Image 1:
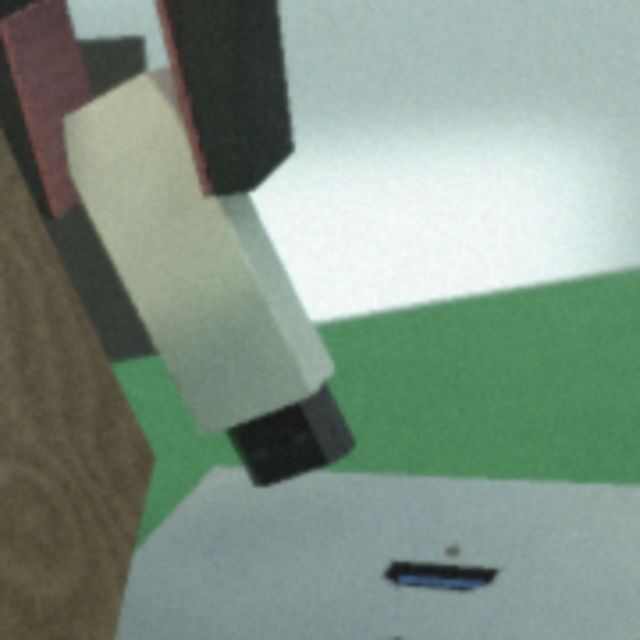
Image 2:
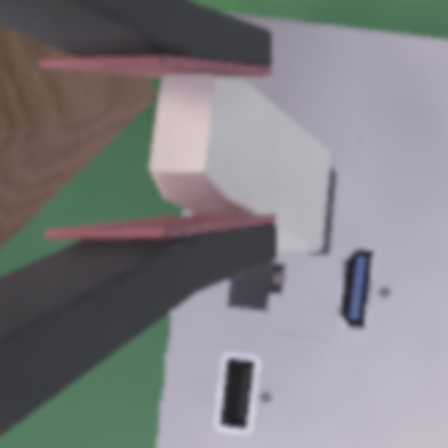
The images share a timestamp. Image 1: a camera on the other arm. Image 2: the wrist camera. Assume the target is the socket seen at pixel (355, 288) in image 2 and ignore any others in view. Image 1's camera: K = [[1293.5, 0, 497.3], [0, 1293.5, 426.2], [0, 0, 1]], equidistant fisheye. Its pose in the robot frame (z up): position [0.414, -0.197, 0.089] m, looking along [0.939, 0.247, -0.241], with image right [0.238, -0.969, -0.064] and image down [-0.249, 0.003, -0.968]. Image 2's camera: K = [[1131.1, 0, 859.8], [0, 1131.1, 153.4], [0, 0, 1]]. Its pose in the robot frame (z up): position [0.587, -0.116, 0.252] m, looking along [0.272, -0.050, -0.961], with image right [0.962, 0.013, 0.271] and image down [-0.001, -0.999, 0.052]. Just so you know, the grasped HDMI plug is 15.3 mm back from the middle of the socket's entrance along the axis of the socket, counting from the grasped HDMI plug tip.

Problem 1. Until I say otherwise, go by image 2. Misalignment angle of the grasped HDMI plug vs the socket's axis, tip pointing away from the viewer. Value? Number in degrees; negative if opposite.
10
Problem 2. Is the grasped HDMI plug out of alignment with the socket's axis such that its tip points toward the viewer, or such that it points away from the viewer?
Away
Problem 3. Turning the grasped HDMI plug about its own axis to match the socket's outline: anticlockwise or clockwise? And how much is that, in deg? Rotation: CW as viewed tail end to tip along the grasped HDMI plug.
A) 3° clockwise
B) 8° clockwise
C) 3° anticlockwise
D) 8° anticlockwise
B
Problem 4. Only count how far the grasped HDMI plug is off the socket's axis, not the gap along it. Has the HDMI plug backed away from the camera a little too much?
No
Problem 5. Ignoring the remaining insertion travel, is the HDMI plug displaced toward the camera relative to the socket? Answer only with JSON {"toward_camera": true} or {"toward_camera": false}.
{"toward_camera": true}
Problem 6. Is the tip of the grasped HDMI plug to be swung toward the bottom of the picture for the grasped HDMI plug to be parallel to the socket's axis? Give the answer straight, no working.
No
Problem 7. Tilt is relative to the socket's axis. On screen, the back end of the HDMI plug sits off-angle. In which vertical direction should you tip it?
Down
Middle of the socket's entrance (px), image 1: (438, 576)
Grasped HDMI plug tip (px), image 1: (303, 469)
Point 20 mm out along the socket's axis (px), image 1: (408, 434)
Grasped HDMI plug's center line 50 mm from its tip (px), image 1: (115, 93)
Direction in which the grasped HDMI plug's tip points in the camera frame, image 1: [0.41, 0.87, 0.28]
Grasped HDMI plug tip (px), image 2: (319, 213)
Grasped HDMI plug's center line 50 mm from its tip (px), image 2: (183, 122)
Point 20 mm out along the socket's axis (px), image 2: (302, 305)
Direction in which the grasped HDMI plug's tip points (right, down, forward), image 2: [-0.12, 0.27, 0.95]
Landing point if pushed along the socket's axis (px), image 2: (359, 207)
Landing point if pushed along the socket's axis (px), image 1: (330, 573)
